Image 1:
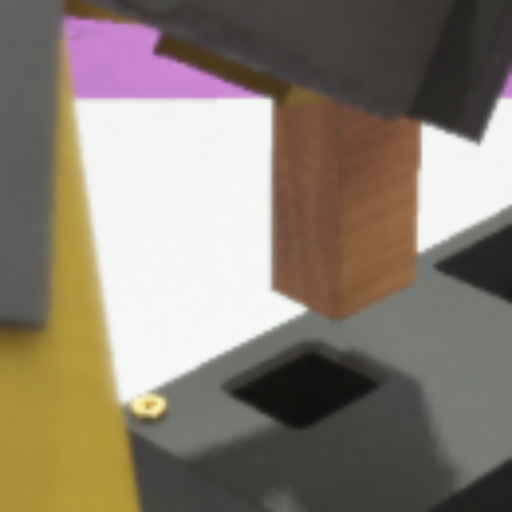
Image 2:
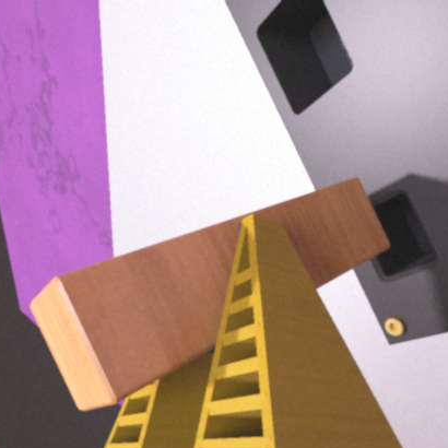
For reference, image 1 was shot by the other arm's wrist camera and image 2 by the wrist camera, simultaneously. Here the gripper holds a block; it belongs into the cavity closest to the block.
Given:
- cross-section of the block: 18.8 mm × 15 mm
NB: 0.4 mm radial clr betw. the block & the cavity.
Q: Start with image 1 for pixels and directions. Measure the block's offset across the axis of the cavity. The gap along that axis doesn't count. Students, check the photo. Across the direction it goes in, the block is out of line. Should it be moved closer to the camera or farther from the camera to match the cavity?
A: Closer

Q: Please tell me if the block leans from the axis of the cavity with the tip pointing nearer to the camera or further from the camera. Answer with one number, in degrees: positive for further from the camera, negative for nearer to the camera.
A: 0

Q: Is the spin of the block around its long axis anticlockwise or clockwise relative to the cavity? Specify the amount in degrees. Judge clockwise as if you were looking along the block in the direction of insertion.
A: 0°
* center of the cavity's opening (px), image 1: [305, 382]
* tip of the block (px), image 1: [342, 286]
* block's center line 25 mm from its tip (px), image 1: [346, 142]
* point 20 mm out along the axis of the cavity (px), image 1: [307, 271]
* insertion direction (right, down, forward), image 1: [-0.02, 0.93, 0.36]
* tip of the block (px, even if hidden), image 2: [351, 223]
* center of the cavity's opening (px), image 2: [392, 238]
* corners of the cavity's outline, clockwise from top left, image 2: [353, 216], [401, 192], [434, 261], [383, 279]
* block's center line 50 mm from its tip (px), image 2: [203, 289]
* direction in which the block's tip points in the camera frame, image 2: [0.69, -0.33, 0.64]
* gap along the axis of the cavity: 14.0 mm
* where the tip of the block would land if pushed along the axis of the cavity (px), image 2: [378, 210]
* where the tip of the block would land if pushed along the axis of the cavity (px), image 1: [340, 363]
